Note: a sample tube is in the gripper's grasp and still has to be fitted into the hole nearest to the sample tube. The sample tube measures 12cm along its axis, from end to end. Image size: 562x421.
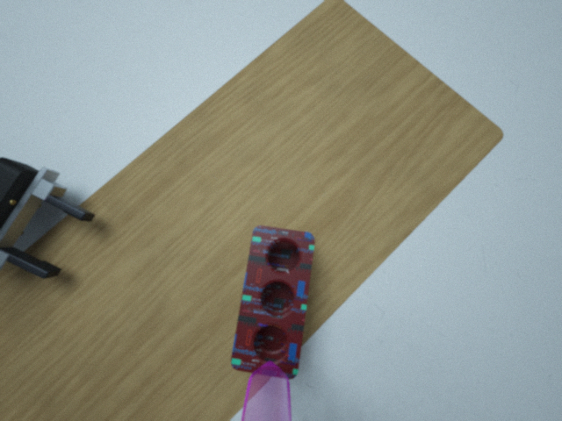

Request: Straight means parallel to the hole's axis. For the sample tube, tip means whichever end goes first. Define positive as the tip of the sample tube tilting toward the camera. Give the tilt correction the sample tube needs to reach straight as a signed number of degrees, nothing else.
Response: -11

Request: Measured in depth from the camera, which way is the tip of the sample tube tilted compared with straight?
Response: Toward the camera

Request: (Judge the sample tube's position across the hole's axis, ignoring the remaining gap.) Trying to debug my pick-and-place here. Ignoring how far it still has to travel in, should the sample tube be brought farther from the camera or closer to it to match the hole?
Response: Closer

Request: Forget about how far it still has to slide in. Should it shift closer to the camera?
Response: Yes

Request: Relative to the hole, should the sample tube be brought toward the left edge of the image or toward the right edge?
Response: It should be brought toward the left edge.

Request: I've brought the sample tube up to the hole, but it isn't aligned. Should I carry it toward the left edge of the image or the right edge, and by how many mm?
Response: The left edge, 2.6 mm

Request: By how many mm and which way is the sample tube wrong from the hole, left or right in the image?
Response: 2.6 mm right

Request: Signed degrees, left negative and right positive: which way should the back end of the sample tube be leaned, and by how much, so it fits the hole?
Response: -3°

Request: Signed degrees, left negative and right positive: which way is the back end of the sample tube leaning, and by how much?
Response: +3°

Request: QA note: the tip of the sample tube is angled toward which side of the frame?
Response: Left
